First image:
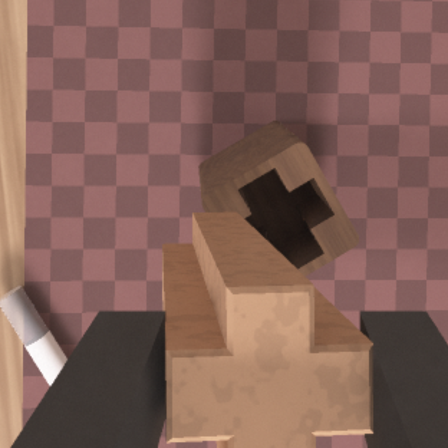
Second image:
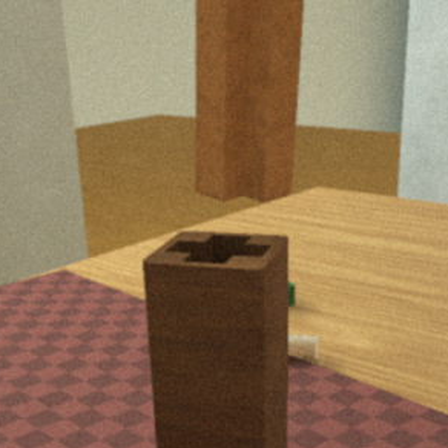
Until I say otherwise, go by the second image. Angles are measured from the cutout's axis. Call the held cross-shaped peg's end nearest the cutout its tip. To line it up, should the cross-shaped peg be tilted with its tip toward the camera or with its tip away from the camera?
Tilt it 5° with its tip toward the camera.
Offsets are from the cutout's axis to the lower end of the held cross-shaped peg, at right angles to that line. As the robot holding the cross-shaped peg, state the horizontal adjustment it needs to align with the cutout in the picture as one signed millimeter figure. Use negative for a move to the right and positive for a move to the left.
+7.2 mm
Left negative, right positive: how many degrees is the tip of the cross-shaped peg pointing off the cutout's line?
-3°
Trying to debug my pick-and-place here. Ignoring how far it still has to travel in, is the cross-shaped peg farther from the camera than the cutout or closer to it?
Farther
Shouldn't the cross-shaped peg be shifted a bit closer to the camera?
Yes
